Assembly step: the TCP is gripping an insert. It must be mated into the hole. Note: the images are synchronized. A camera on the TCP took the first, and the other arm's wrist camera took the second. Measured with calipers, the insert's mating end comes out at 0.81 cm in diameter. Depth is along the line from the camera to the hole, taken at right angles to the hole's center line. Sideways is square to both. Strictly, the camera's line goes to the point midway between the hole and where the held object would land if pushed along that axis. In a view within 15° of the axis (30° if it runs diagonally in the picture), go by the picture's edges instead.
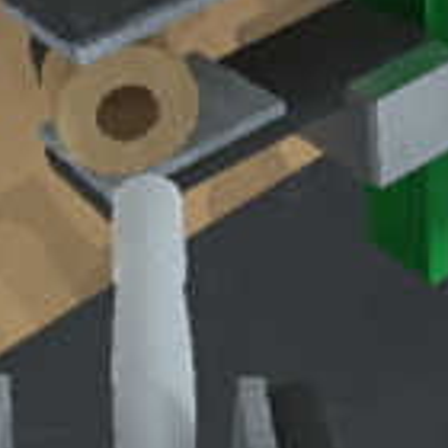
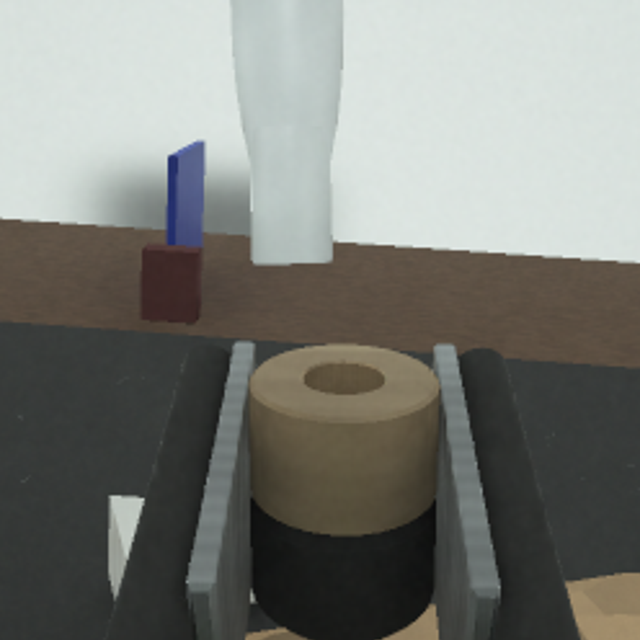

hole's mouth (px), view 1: (128, 114)
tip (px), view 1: (147, 198)
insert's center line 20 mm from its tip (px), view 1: (151, 318)
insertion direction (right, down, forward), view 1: [-0.20, -0.55, 0.81]
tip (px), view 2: (292, 263)
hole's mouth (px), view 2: (344, 376)
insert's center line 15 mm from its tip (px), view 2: (289, 114)
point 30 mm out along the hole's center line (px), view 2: (346, 75)
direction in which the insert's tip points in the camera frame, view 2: [0.02, 1.00, -0.07]
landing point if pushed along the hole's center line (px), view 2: (292, 371)
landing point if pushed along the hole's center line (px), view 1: (126, 150)
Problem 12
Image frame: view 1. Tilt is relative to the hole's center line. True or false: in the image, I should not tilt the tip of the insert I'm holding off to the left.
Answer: False
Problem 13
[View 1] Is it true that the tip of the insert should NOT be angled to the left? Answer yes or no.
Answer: no
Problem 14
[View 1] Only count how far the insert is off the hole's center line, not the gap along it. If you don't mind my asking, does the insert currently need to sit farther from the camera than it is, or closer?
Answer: closer
